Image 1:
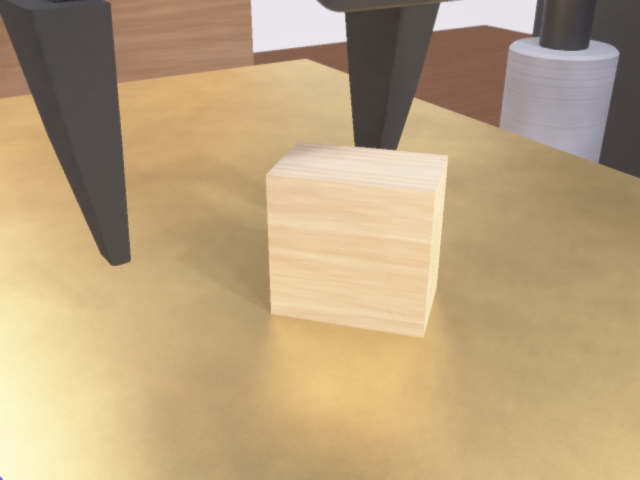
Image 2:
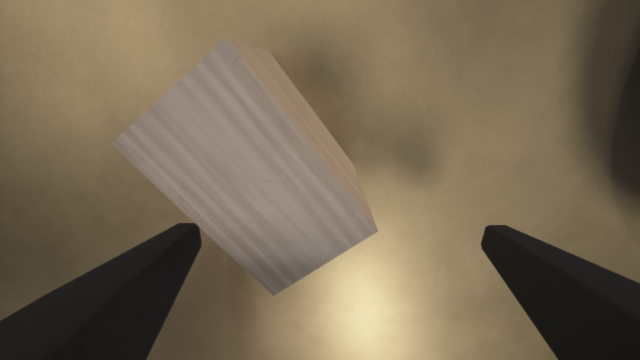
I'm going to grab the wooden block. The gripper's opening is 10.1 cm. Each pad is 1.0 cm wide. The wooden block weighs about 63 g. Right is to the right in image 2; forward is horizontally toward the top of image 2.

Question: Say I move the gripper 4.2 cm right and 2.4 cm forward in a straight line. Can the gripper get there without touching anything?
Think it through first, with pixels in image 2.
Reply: Path of the gripper's tip: (342, 234) to (474, 170)
Height above the table: 3.0 cm to 3.0 cm
After 1.6 cm, a finger hits the wooden block at (206, 230).
Answer: No
